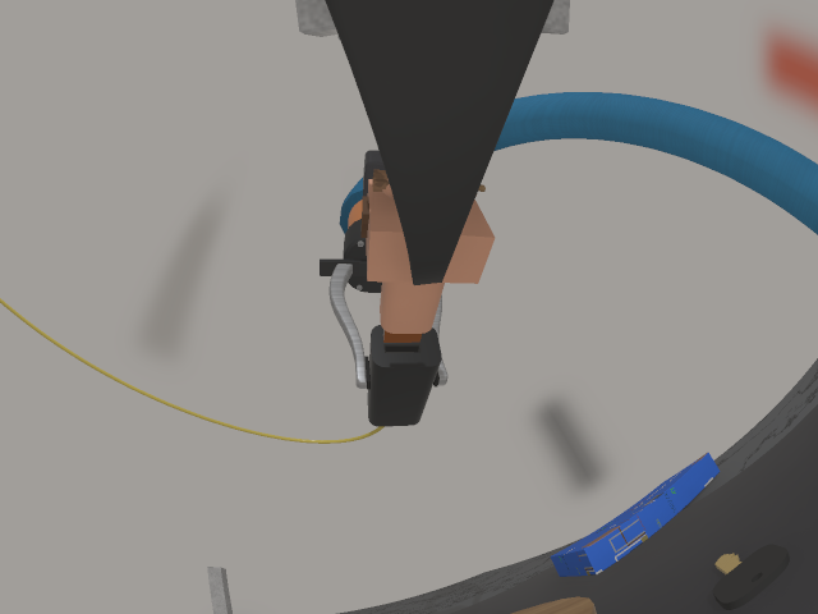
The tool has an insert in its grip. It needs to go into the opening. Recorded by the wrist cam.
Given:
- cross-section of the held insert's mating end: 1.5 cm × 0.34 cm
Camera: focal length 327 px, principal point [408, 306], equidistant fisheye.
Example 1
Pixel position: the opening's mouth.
[402, 348]
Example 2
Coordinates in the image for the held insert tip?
[401, 339]
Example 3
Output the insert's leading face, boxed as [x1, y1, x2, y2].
[383, 336, 418, 342]
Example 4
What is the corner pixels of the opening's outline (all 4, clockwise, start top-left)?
[385, 345], [419, 344], [420, 351], [385, 351]
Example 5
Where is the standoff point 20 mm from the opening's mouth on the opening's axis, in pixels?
[408, 317]
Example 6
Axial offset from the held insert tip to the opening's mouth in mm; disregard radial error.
10 mm
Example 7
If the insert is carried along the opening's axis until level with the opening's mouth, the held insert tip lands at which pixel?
[398, 354]
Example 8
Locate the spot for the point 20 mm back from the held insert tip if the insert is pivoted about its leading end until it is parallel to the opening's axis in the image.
[407, 305]
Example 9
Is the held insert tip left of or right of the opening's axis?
Left
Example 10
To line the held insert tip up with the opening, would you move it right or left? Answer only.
Right
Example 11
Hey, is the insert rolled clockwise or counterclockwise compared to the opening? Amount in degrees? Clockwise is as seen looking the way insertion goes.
1 degree counterclockwise
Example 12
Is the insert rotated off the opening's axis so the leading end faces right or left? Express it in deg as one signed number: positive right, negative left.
-1
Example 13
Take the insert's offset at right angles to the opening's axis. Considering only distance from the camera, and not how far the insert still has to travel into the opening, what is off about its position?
It is too close to the camera
